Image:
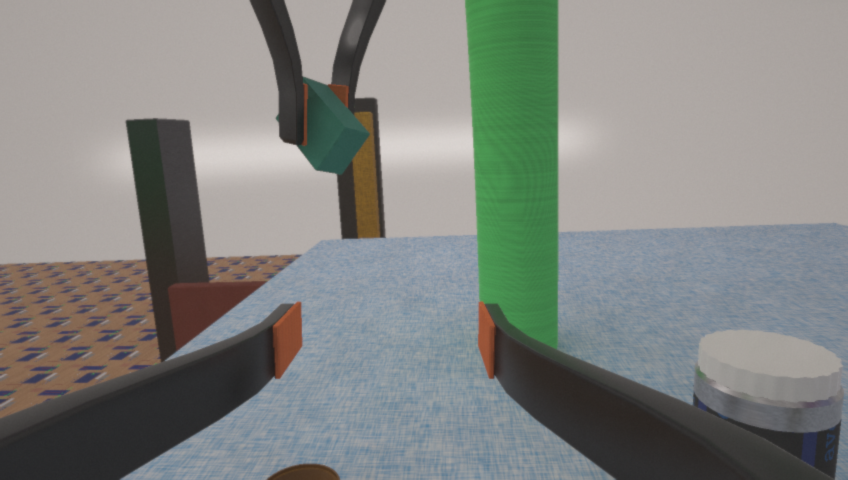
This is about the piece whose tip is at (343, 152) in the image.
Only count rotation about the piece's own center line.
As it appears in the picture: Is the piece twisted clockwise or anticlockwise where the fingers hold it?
clockwise

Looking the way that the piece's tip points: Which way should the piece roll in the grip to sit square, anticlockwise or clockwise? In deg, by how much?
clockwise, 14.6°

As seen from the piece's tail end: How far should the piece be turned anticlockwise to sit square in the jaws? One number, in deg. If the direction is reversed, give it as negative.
-14.6

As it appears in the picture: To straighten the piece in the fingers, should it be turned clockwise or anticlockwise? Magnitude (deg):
anticlockwise, 14.6°
